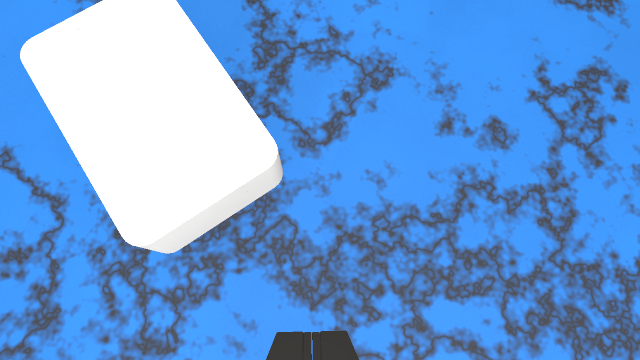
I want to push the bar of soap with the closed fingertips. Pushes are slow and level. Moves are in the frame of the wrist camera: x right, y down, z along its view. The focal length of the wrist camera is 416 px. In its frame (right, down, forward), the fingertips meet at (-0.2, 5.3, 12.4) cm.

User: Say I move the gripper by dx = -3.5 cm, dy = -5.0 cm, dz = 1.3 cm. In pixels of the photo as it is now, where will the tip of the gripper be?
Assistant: (204, 188)

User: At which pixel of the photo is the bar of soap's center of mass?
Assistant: (159, 115)

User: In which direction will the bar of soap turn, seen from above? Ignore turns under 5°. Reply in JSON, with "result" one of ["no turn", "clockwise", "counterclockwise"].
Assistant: {"result": "no turn"}
